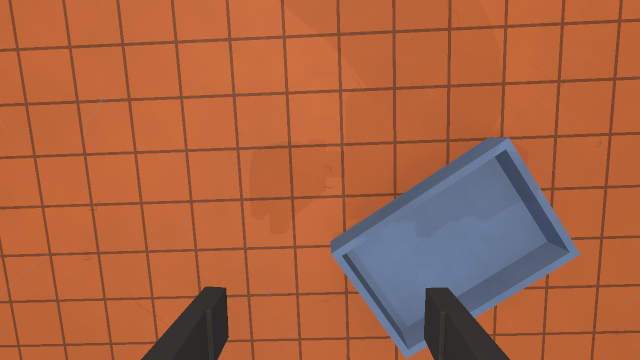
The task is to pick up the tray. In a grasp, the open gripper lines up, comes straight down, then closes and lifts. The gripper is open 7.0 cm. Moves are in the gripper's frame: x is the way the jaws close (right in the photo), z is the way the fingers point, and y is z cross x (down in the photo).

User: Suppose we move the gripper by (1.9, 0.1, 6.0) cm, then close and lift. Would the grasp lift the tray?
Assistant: Yes.
